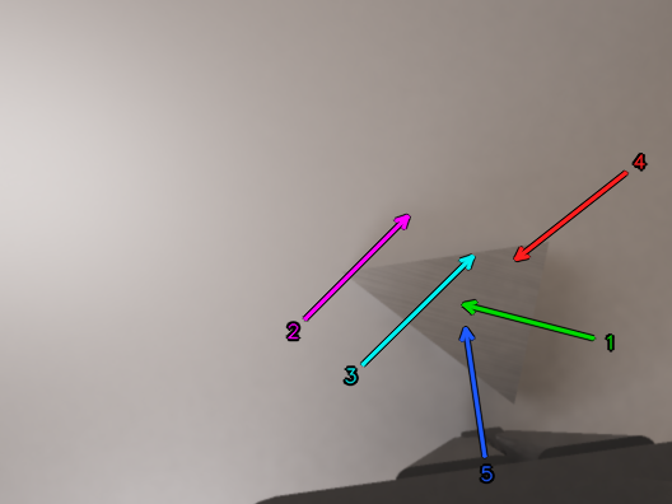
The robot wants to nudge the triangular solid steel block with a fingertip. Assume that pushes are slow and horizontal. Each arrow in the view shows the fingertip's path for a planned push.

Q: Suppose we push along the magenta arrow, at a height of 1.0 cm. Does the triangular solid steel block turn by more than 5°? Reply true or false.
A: true
